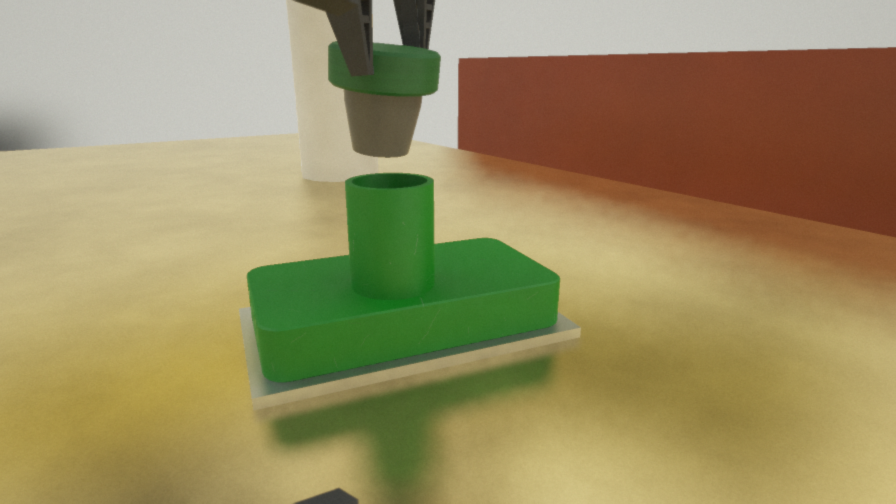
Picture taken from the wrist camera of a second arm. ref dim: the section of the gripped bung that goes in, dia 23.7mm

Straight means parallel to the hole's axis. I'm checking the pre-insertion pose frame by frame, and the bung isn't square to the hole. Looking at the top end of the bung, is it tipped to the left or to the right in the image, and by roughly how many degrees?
To the right, about 5°

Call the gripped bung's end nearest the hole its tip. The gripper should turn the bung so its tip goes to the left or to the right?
So the tip goes to the right.

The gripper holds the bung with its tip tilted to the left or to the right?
The tip is tilted to the left.

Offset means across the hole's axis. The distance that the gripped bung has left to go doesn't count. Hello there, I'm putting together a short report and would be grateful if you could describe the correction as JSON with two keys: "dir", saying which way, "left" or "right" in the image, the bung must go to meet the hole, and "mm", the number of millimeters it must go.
{"dir": "right", "mm": 2.5}

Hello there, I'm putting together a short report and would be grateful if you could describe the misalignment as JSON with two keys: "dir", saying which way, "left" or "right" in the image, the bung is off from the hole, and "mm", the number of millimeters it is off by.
{"dir": "left", "mm": 2.5}

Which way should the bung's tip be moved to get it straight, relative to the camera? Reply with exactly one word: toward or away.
toward

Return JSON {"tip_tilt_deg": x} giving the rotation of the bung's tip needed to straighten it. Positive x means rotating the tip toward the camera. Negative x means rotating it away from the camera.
{"tip_tilt_deg": 6}
